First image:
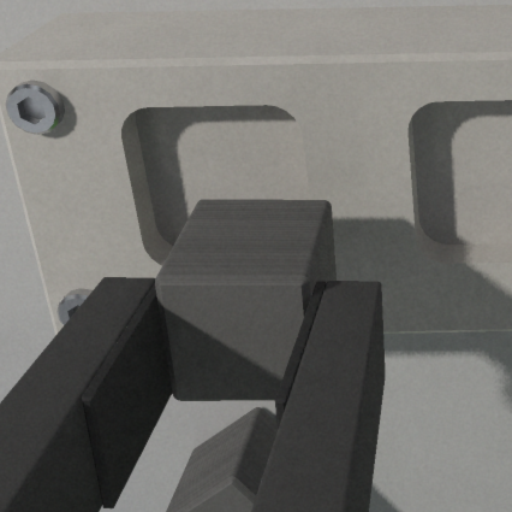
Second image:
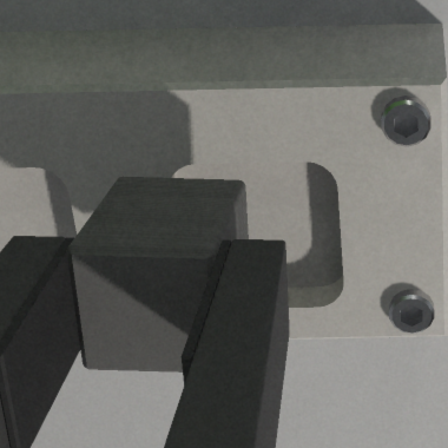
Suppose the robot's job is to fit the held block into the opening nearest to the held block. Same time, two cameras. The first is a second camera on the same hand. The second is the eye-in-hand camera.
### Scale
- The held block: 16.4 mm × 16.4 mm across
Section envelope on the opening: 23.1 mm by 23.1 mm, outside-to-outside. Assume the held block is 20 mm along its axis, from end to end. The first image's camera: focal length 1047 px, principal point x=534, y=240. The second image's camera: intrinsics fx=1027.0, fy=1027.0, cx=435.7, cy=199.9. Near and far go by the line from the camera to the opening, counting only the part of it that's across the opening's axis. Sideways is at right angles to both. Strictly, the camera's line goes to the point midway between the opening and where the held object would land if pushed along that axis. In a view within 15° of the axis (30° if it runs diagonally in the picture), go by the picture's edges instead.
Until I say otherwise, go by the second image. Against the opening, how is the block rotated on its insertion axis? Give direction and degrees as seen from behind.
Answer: Clockwise 2.4°

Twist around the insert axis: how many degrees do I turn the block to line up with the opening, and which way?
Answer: 2.4°, counterclockwise

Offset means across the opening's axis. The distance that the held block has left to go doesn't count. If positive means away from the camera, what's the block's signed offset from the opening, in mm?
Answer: -2.1 mm

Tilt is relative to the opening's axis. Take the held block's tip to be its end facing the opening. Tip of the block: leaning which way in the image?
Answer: Right

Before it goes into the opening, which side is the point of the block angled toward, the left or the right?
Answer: It's angled toward the right.

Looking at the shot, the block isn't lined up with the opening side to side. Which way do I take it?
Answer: Right

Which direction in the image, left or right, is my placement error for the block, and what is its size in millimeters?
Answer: Left, 9.2 mm

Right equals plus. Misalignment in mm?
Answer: -9.2 mm
